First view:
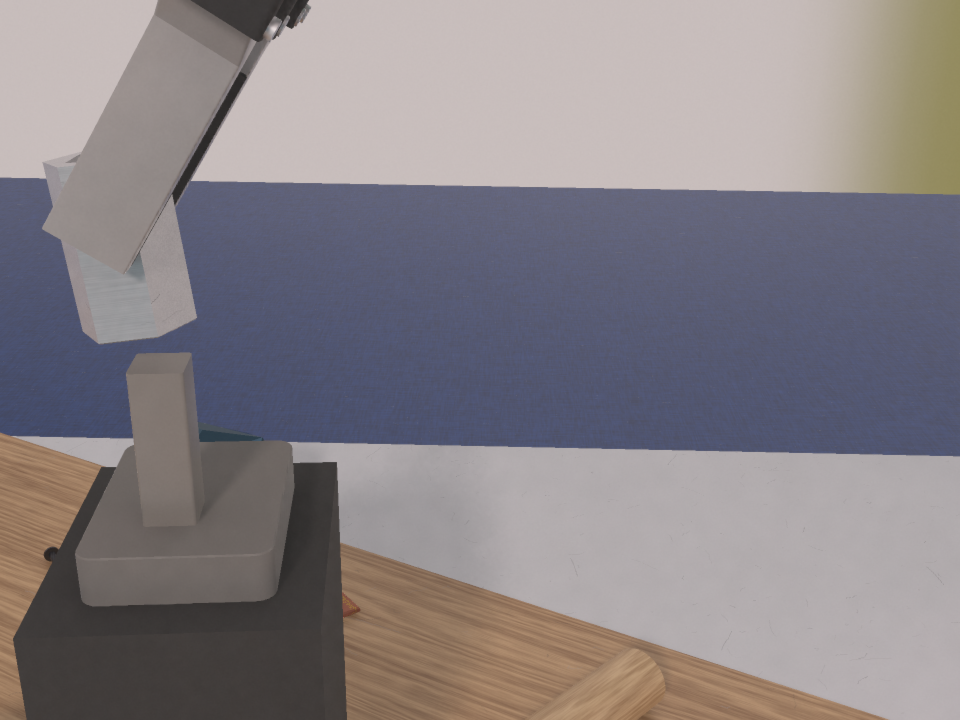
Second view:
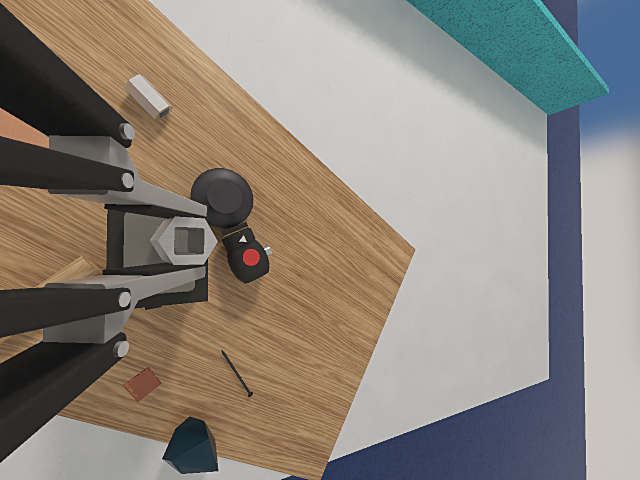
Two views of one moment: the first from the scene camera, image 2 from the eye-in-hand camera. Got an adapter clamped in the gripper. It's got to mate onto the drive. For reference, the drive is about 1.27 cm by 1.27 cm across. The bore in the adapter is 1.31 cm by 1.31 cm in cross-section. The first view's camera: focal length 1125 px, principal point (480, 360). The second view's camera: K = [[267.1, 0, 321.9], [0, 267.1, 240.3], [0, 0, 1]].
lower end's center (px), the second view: (175, 240)
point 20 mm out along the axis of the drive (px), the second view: (168, 234)
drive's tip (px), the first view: (159, 363)
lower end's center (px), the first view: (140, 325)
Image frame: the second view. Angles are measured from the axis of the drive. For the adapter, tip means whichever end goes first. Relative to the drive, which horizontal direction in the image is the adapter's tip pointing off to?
Left
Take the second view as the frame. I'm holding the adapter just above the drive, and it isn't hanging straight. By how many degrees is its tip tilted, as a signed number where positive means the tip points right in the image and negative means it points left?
-6.7°
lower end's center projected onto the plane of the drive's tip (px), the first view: (143, 359)
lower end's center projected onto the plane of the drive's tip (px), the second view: (174, 241)
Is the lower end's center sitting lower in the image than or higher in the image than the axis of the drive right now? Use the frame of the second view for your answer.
lower
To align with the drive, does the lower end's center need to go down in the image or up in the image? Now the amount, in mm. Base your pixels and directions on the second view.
2.7 mm up
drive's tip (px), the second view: (167, 236)
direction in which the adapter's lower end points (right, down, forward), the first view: [0.11, 0.94, 0.34]
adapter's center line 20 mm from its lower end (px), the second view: (182, 240)
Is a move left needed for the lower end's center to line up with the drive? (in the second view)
yes
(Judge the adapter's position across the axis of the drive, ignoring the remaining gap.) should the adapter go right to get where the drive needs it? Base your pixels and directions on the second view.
no
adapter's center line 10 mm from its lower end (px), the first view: (131, 283)
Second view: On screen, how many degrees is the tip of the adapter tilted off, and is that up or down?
2.4°, up
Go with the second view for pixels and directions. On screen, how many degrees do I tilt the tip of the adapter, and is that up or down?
2.4°, down
